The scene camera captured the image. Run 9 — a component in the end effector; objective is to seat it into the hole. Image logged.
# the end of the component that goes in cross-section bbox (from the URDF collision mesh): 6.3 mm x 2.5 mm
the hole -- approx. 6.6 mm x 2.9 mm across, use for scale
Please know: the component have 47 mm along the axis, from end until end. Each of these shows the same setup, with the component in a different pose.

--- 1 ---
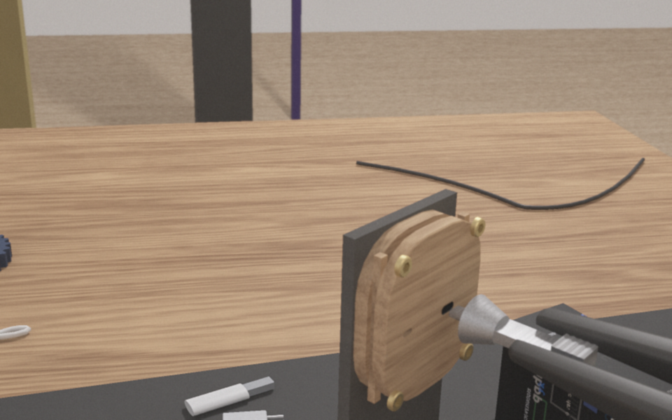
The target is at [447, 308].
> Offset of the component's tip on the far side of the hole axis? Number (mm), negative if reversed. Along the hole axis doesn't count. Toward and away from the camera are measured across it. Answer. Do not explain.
0

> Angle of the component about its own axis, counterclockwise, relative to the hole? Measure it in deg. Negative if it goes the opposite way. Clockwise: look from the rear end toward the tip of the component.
0

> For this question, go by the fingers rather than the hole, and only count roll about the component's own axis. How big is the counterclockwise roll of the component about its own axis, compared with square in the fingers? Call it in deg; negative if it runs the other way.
-15

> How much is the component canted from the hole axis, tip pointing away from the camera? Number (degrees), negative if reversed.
0

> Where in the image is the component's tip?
[453, 311]

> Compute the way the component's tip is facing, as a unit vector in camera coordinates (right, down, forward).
[-0.75, -0.27, 0.60]

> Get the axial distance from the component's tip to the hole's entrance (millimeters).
3

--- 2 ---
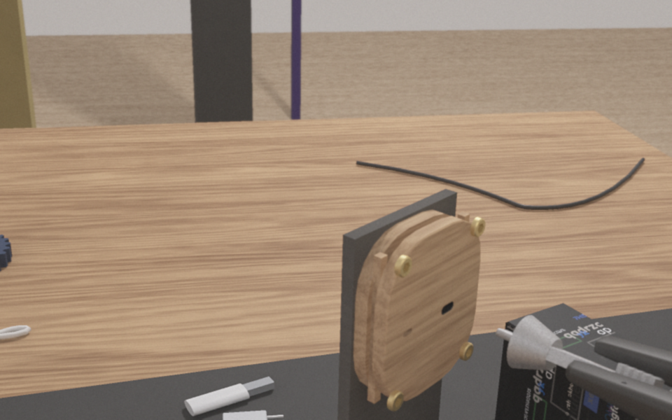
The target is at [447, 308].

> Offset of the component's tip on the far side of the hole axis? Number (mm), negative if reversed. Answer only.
-11

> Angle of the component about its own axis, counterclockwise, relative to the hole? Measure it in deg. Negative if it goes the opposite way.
-30

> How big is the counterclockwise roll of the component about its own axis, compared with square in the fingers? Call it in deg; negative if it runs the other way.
-30

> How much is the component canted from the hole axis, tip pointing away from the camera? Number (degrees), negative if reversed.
0

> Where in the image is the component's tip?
[500, 332]

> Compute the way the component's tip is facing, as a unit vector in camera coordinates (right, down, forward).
[-0.75, -0.27, 0.60]

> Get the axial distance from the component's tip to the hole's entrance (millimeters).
25

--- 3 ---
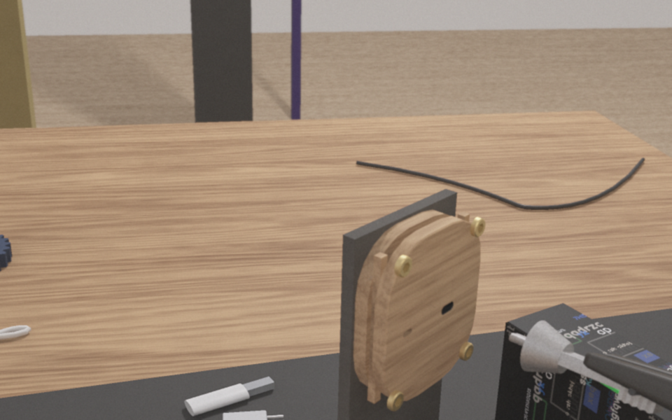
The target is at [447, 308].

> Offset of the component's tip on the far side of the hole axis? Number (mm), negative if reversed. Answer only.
1

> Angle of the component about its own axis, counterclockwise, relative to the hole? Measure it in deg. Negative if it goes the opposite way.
-26

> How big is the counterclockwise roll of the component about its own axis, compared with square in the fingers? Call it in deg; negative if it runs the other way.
0

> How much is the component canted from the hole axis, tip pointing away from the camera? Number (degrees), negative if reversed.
0

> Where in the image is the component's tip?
[513, 337]

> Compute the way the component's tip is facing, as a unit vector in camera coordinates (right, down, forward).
[-0.75, -0.27, 0.60]

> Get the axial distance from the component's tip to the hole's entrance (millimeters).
24

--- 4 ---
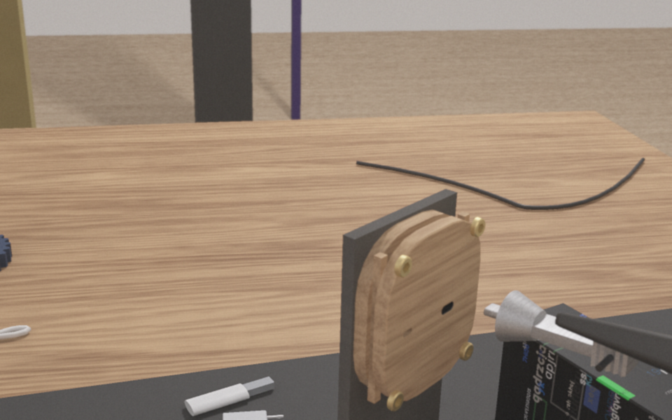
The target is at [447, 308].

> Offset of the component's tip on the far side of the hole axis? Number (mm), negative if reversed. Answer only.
0

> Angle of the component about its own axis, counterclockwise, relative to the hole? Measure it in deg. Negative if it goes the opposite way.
0

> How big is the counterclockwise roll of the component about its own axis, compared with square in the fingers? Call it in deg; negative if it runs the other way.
31

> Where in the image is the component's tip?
[488, 309]

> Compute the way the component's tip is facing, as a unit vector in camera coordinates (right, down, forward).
[-0.77, -0.21, 0.61]

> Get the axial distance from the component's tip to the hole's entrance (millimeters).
14

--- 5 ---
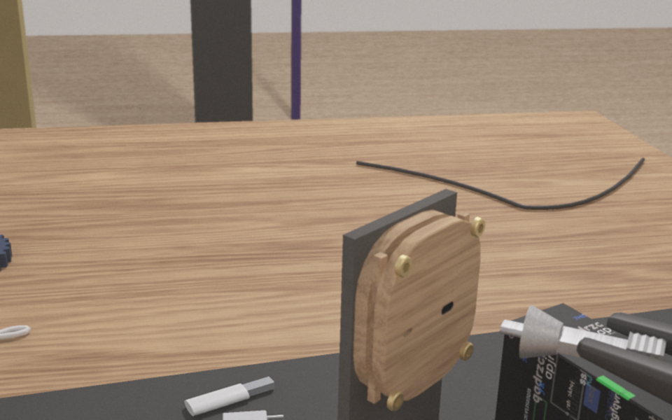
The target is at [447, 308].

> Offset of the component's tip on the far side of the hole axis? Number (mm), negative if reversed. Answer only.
-1

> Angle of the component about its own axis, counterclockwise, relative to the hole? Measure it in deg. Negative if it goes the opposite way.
0

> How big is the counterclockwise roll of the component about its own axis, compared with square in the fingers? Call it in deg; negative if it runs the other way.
0

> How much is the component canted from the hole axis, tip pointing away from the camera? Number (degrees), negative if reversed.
-15

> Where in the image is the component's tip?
[502, 326]

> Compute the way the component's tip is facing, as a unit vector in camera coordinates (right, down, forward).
[-0.91, -0.17, 0.37]

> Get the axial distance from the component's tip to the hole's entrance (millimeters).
20

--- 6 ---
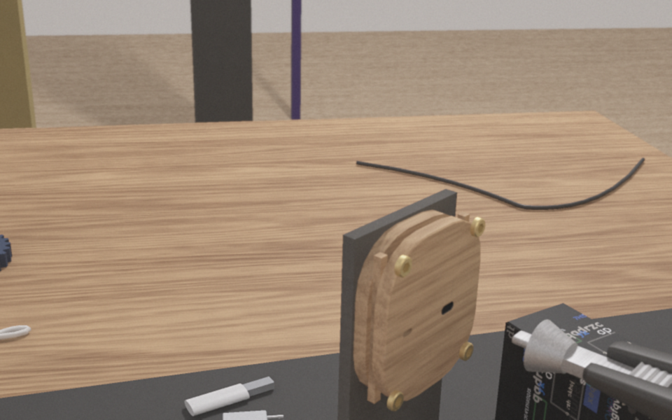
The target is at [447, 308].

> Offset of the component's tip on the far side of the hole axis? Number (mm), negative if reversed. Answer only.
0

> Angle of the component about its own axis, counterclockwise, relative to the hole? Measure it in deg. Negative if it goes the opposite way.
0

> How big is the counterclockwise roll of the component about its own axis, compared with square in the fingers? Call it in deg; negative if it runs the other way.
0

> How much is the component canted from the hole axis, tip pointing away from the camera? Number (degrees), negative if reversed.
0

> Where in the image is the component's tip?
[516, 336]

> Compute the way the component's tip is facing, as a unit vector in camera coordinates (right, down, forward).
[-0.75, -0.27, 0.60]

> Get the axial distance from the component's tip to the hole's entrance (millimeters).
26

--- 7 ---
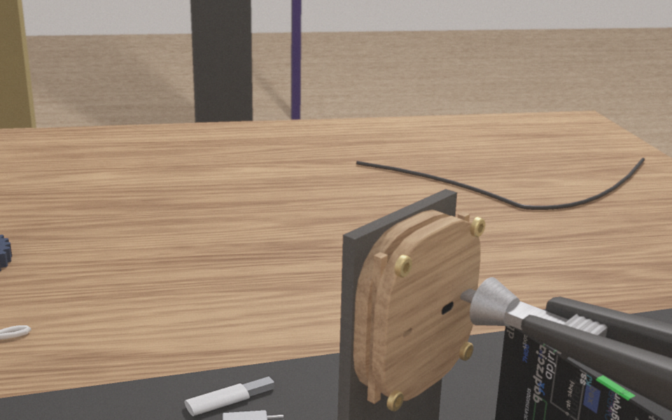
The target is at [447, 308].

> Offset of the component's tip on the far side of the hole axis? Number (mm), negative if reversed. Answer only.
6

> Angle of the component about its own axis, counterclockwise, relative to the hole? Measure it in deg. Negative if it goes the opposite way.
0

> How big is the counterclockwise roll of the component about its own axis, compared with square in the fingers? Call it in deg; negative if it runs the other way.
0

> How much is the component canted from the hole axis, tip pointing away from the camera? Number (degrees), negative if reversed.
0

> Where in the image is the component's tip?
[465, 293]

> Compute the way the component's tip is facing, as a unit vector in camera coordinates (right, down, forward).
[-0.75, -0.27, 0.60]

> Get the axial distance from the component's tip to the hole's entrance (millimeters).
1

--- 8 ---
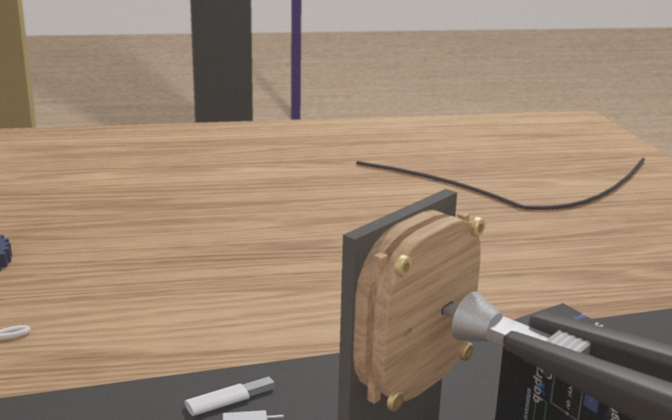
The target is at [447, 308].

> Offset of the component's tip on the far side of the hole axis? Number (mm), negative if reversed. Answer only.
0

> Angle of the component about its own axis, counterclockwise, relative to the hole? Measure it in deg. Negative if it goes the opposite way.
0

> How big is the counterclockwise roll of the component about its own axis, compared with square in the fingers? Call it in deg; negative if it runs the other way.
0

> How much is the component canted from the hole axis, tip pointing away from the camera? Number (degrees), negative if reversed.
0

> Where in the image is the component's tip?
[447, 308]

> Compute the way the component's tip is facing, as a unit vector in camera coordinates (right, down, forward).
[-0.75, -0.27, 0.60]

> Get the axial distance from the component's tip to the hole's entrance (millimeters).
0
